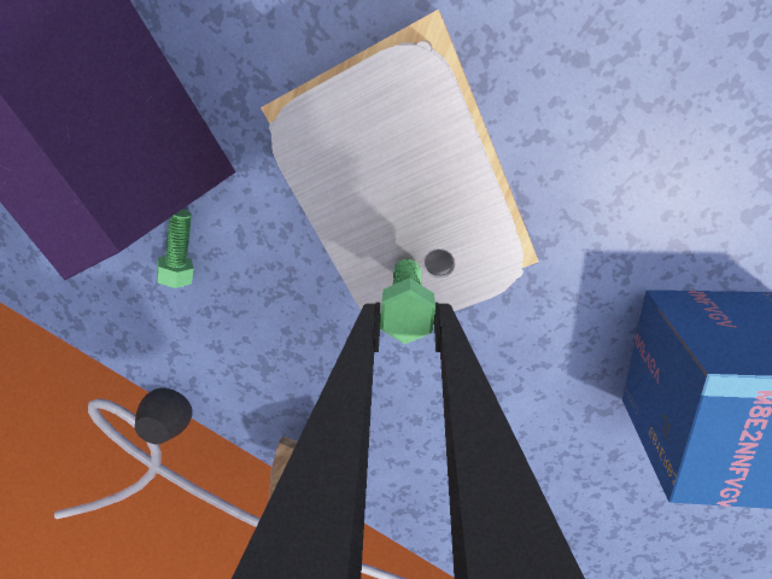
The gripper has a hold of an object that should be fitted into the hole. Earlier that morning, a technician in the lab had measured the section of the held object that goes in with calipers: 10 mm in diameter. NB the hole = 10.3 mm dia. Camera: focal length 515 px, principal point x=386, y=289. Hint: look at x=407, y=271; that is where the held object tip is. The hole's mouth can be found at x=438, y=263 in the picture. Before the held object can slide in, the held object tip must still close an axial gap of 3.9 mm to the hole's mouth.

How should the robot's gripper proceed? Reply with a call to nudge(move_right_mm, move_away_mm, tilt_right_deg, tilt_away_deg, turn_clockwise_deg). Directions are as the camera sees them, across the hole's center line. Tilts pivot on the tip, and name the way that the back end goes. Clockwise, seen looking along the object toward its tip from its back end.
nudge(10.9, -2.6, -4, 4, 0)

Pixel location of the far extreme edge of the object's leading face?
x=406, y=283

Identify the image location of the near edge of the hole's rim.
x=440, y=250

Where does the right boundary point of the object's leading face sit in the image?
x=420, y=272

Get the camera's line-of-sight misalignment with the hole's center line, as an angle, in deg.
24.2°

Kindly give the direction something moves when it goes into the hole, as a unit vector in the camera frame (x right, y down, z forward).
[0.11, -0.45, 0.88]

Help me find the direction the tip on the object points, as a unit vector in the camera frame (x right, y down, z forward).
[0.04, -0.41, 0.91]

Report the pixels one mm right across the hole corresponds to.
2.8

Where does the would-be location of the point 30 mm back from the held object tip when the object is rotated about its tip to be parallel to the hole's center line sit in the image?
x=399, y=313

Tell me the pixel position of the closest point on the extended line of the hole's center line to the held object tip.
x=438, y=268

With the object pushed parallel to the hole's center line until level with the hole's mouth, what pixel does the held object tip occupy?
x=408, y=267

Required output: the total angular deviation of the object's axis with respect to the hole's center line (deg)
5.4°
